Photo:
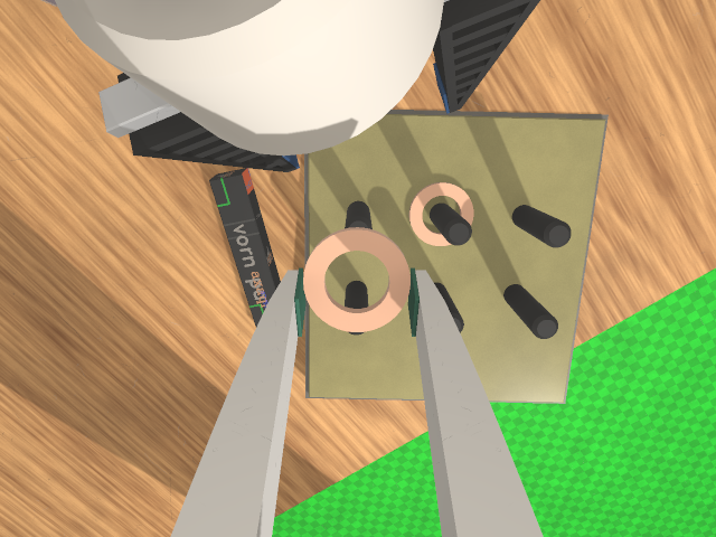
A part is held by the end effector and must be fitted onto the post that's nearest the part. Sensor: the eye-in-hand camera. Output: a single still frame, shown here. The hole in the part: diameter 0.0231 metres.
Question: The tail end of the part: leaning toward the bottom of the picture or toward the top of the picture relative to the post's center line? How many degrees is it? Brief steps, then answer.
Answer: Leading end at (356, 278)
10 mm back along its center line: (356, 287)
If it were straight, that would be at (356, 287)
The difference has a component of 0.0 px toward the top of the picture
At about 2.79 px/mm, that's 0.0 / 2.79 = 0.0 mm
Its tail end leans asin(0.0 / 10) = 0° that way
Answer: 0°

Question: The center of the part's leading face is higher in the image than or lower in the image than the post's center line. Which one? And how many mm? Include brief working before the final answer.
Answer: Leading end at (356, 278), post at (358, 230)
Gap along the axis ≈ 68.3 mm
Pushed straight on, it lands at (357, 238)
Its miss has a component of 7.8 px toward the bottom of the picture
Scale that way ≈ 1.99 px/mm
Offset = 7.8 / 1.99 = 3.9 mm
Answer: Lower, 3.9 mm

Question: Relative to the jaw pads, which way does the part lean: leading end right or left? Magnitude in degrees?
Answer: 0°
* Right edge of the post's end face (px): (368, 230)
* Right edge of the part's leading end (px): (409, 278)
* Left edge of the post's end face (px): (348, 230)
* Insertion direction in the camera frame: [0.00, -0.27, 0.96]
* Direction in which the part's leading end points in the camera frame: [0.00, -0.26, 0.96]
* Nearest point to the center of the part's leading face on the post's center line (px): (358, 268)
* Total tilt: 0°
